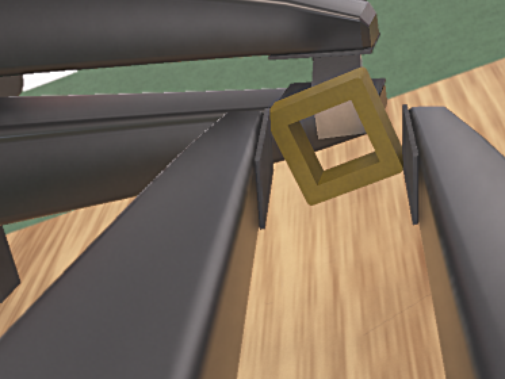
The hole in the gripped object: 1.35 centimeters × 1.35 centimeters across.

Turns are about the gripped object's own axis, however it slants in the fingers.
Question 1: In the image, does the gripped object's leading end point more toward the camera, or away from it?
Away

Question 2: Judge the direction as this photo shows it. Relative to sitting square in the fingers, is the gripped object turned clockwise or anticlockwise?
Anticlockwise

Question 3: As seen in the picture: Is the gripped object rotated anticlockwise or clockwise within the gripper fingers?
Anticlockwise

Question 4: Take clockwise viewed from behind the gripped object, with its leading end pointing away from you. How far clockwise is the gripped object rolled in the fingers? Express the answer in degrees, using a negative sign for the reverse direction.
-23.3
